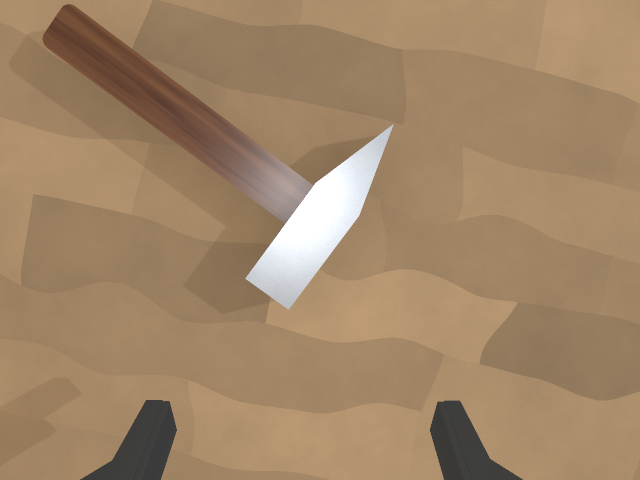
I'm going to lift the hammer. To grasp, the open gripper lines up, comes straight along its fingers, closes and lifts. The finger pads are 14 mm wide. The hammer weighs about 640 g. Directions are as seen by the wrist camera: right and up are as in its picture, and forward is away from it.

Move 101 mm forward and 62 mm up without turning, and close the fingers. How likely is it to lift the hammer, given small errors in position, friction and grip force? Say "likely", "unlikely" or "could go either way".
could go either way

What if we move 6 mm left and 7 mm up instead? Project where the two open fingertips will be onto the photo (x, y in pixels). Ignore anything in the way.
[153, 392] and [413, 392]

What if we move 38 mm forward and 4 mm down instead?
[210, 382] and [405, 383]

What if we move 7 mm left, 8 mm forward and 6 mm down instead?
[161, 424] and [405, 424]

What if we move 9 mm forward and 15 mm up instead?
[184, 357] and [424, 358]

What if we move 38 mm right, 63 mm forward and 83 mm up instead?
[307, 173] and [474, 176]

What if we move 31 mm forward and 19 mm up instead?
[205, 327] and [409, 329]

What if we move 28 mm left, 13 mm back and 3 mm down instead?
[46, 450] and [342, 449]
